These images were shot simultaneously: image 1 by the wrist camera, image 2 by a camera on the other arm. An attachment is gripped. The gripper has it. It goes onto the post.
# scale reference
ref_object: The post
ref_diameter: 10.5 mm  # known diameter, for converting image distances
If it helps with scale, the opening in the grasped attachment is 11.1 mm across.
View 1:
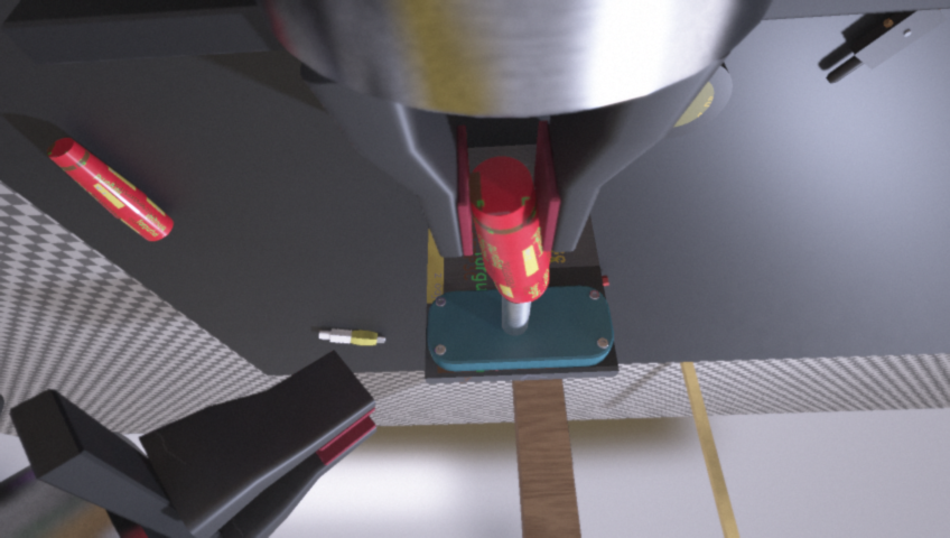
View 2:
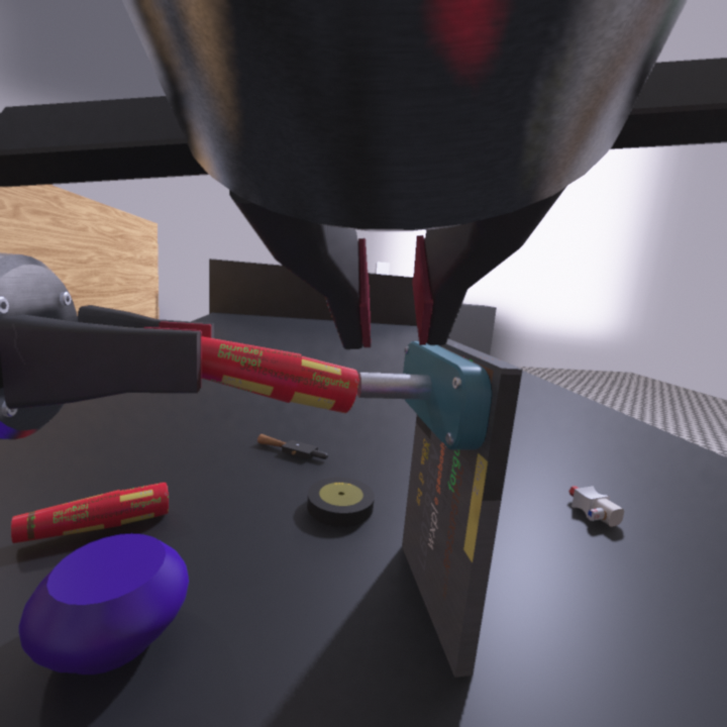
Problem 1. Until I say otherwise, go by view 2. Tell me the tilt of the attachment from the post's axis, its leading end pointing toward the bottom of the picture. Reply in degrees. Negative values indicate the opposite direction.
11
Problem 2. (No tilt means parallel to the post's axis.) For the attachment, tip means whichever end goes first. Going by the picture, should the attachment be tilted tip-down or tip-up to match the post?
tip-up
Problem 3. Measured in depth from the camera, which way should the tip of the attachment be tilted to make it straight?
Toward the camera
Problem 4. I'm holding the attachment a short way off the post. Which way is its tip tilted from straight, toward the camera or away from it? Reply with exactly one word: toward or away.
away
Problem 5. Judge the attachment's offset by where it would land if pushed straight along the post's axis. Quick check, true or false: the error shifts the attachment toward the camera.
False
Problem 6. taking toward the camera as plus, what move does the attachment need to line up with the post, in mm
+2.5 mm
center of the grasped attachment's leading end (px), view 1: [521, 276]
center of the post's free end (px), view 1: [517, 289]
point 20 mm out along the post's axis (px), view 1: [519, 260]
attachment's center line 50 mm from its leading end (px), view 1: [508, 223]
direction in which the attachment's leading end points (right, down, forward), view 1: [0.16, 0.28, 0.95]
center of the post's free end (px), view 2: [359, 385]
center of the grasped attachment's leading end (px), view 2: [350, 391]
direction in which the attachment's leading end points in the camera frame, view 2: [0.91, 0.24, 0.34]
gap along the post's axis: 3.3 mm
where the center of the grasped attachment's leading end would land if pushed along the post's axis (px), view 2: [357, 391]
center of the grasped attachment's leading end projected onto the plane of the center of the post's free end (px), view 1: [521, 281]
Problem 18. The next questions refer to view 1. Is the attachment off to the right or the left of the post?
It's off to the right.
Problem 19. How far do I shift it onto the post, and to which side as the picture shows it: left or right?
1.2 mm to the left
